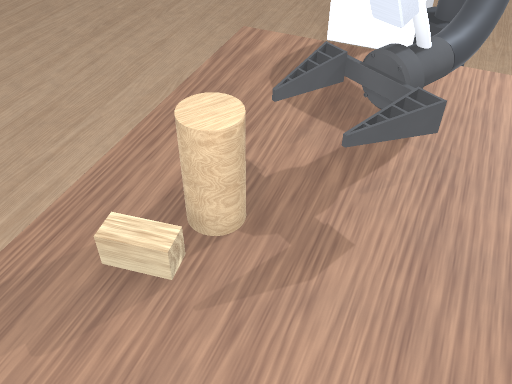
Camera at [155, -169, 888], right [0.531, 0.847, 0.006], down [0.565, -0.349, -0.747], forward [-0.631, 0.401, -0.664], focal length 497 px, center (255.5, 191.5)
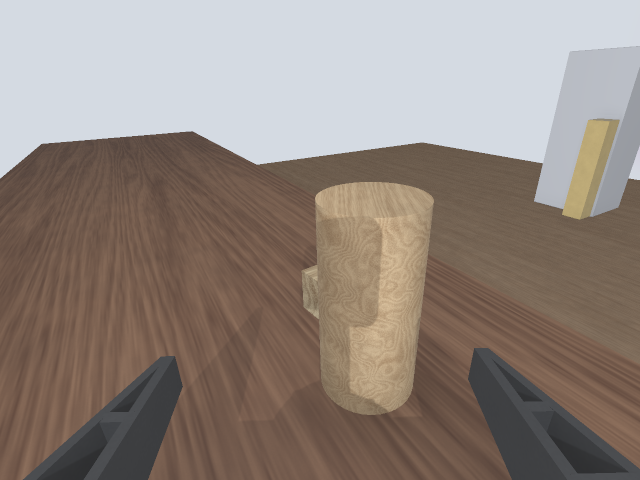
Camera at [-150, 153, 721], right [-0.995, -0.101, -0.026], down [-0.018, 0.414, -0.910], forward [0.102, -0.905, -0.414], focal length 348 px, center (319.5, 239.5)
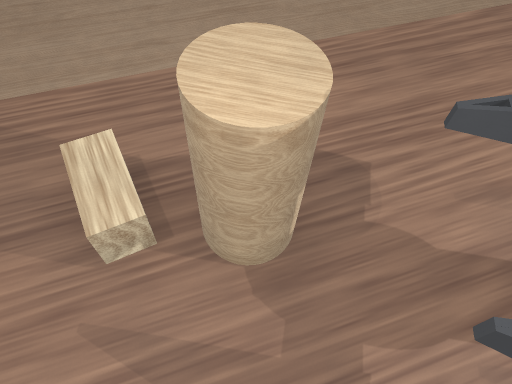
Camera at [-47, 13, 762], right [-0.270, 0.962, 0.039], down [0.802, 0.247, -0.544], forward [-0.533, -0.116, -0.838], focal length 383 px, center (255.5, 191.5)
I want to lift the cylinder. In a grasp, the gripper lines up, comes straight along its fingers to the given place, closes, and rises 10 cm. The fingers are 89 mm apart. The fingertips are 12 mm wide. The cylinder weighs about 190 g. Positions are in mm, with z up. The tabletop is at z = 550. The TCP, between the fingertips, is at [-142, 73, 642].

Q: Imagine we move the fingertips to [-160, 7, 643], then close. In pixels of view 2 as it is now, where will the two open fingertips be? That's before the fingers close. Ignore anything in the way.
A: [280, 266] and [470, 261]

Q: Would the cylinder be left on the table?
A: Yes

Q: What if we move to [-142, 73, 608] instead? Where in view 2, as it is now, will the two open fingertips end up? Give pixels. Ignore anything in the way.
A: [197, 444] and [456, 438]

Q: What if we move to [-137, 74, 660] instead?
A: [148, 325] and [463, 317]

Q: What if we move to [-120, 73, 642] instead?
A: [111, 367] and [397, 360]

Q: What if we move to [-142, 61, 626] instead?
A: [203, 380] and [454, 373]

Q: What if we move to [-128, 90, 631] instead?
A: [108, 447] and [430, 439]

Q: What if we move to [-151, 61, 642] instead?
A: [222, 346] and [490, 339]

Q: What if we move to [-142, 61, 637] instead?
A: [197, 355] and [458, 348]

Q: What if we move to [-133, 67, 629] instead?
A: [170, 385] and [434, 378]
